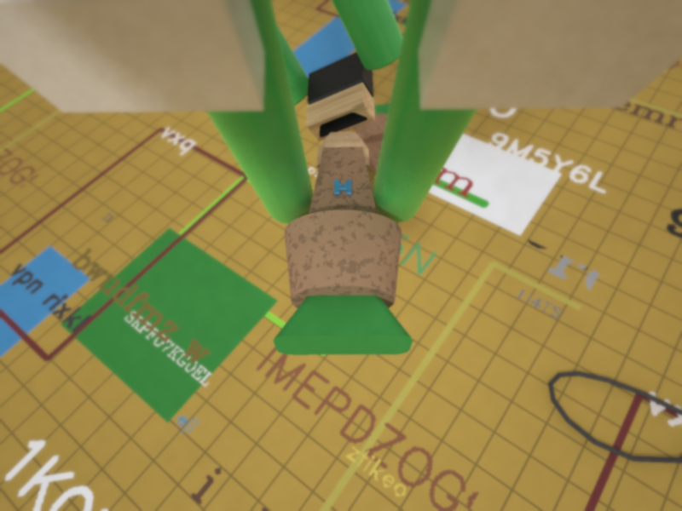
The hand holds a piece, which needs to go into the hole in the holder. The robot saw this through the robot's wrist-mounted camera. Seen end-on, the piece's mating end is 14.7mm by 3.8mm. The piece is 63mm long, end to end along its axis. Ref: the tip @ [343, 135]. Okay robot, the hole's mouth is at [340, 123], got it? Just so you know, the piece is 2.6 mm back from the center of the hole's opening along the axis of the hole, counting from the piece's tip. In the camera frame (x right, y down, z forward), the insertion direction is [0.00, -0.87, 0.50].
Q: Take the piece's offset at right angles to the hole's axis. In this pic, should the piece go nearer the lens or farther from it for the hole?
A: Nearer
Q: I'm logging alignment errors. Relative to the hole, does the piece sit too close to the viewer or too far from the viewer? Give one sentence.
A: It sits too far from the viewer.
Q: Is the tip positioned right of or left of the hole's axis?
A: right
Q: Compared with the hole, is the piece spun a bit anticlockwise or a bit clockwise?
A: clockwise
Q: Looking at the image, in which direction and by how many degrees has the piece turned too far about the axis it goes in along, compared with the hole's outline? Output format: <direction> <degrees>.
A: clockwise 28
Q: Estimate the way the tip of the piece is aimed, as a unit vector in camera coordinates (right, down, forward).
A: [0.00, -0.87, 0.50]
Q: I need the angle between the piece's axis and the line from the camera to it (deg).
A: 46°
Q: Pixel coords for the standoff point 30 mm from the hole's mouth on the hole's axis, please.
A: [339, 209]
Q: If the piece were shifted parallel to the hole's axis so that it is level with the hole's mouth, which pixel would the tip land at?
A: [343, 128]
